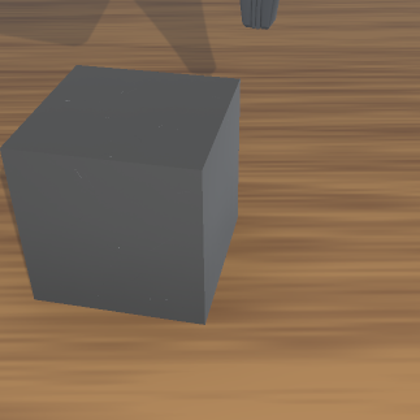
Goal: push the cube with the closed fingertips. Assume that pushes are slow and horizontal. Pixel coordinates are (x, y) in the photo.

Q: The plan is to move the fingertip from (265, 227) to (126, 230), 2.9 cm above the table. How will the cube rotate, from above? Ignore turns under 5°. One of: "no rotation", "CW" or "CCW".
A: CW
